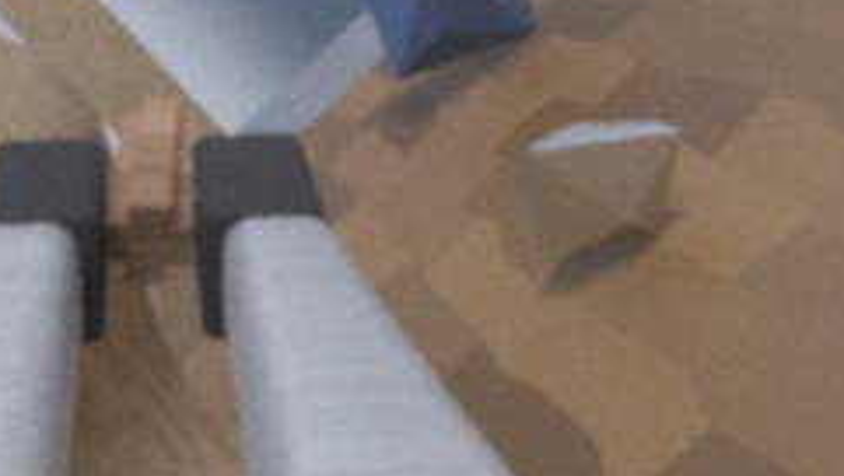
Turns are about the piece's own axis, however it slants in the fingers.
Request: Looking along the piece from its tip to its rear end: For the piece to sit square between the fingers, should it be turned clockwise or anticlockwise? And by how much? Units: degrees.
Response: Clockwise, 5°

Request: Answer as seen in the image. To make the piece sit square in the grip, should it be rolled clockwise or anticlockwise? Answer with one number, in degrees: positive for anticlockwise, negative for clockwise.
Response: 5
